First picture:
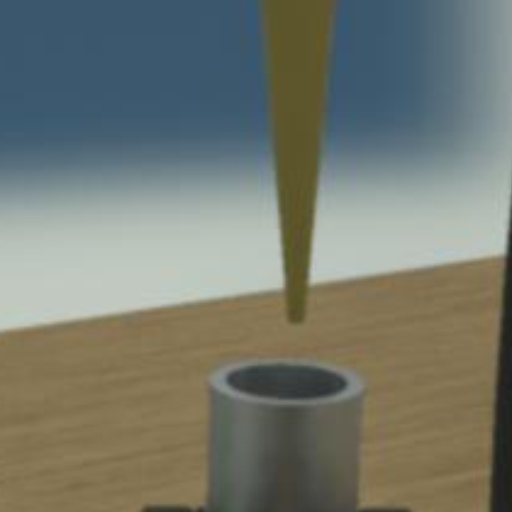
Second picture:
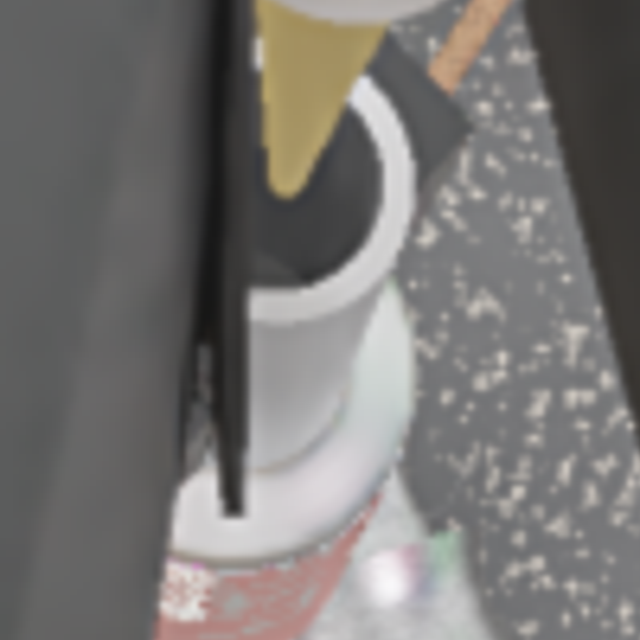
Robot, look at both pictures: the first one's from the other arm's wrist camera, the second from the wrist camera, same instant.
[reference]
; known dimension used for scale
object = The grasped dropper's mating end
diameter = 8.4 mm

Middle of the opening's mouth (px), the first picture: (286, 381)
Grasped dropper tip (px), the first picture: (296, 321)
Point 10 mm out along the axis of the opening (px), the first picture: (290, 277)
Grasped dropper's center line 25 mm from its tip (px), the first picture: (297, 50)
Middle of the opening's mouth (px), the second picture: (272, 177)
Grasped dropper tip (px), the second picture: (286, 178)
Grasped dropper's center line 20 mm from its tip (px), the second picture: (313, 47)
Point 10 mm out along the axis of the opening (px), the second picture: (285, 127)
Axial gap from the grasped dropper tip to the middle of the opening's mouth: 6 mm
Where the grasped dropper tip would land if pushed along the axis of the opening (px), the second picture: (279, 205)
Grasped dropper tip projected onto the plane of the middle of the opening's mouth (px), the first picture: (294, 377)
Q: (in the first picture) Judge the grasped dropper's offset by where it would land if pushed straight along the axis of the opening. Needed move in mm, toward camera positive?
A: 1 mm
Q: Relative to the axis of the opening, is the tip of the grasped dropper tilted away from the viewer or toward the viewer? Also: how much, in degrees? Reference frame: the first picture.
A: Away, 2°
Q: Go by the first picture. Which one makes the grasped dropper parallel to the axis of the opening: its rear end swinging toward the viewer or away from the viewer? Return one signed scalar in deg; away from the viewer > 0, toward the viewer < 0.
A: 2
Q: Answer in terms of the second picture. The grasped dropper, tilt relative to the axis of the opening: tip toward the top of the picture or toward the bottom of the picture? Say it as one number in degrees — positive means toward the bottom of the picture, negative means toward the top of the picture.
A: 3
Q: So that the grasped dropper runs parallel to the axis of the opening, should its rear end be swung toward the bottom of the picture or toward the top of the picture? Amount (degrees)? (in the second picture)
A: Down, 3°
